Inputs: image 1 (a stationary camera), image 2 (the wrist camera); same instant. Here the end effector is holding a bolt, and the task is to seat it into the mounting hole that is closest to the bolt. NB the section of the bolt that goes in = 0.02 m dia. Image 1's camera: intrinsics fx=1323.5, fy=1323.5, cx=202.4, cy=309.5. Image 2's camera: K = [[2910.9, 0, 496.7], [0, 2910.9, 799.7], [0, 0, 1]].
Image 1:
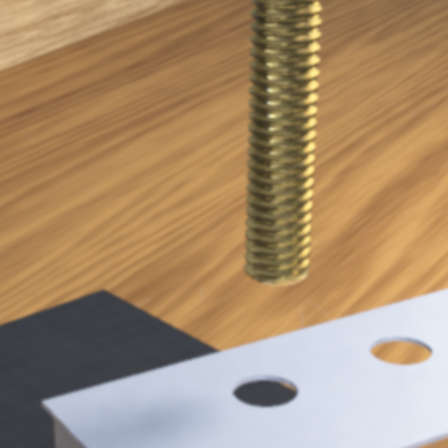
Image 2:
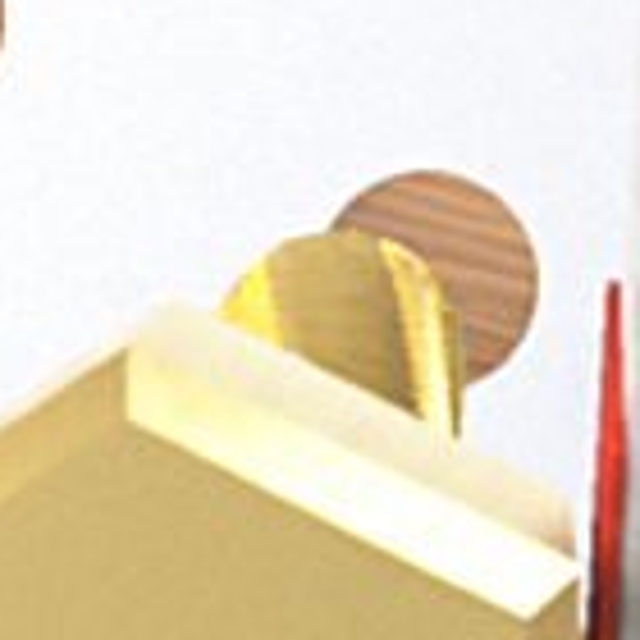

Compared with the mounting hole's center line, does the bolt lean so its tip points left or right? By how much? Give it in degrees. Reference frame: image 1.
1° left
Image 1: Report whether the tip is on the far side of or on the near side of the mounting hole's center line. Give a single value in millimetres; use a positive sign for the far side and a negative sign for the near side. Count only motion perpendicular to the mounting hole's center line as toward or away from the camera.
5.3
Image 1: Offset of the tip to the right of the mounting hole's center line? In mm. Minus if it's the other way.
2.8
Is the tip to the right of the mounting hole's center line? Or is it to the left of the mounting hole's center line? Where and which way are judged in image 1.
Right
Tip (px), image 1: (276, 272)
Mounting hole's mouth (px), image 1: (265, 390)
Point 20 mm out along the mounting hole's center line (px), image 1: (266, 332)
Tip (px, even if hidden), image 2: (338, 354)
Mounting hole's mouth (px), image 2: (426, 284)
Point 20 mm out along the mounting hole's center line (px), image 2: (421, 317)
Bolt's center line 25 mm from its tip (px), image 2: (320, 406)
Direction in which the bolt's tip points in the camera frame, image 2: [0.00, -0.29, 0.96]
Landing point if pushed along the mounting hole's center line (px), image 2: (359, 287)
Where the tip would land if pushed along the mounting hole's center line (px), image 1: (274, 382)
